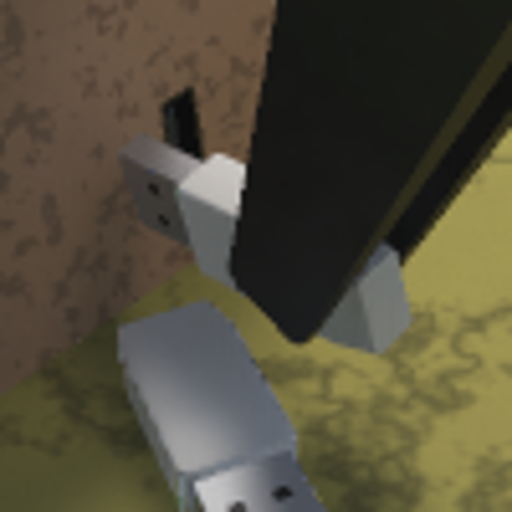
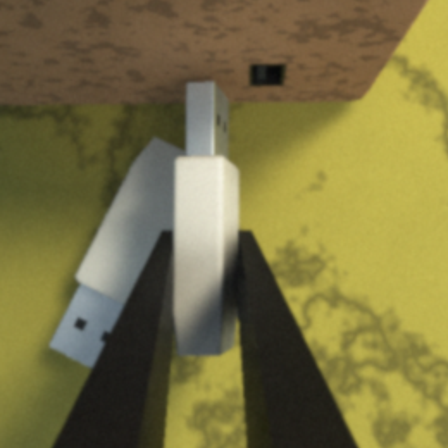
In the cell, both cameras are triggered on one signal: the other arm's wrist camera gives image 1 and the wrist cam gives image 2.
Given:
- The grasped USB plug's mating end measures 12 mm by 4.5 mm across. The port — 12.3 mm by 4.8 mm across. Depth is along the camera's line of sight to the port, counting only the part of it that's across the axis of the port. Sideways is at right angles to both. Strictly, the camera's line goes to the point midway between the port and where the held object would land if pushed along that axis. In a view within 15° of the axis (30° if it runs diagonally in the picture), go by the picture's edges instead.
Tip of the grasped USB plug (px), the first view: [140, 177]
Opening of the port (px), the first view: [183, 138]
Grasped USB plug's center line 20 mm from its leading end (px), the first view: [254, 236]
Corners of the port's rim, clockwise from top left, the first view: [163, 106], [190, 89], [202, 168], [175, 186]
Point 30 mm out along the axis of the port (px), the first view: [357, 222]
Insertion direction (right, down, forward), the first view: [-0.74, -0.31, 0.60]
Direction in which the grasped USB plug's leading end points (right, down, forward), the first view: [-0.74, -0.31, 0.60]
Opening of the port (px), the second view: [267, 75]
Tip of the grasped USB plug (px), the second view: [208, 90]
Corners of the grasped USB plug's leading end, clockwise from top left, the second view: [186, 81], [214, 80], [228, 98], [203, 99]
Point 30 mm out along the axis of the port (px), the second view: [269, 260]
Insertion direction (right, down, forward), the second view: [-0.01, -0.97, 0.23]
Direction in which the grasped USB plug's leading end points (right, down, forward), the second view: [-0.01, -0.97, 0.23]
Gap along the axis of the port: 3 mm
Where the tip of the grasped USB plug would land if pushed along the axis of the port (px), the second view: [208, 75]
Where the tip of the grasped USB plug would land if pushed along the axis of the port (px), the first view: [126, 170]
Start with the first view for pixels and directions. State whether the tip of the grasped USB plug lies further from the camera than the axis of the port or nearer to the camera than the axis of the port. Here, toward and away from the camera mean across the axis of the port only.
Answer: Nearer
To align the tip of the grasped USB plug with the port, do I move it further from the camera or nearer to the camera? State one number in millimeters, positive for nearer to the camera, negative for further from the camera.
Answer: -7
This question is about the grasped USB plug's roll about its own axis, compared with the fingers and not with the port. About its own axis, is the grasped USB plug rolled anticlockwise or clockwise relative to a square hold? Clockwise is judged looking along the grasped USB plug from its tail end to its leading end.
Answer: Anticlockwise
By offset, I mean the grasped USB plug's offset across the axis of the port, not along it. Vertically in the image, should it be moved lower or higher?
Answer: Higher
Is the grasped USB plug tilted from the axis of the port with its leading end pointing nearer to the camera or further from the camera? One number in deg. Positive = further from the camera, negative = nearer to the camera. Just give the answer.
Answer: 0.0
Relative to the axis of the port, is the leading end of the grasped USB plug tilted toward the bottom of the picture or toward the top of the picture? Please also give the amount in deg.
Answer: 0.0 degrees
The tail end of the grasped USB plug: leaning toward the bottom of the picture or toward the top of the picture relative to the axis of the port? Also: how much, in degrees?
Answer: 0.0 degrees
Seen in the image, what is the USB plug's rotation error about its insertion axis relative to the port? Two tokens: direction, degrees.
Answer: anticlockwise 8.6
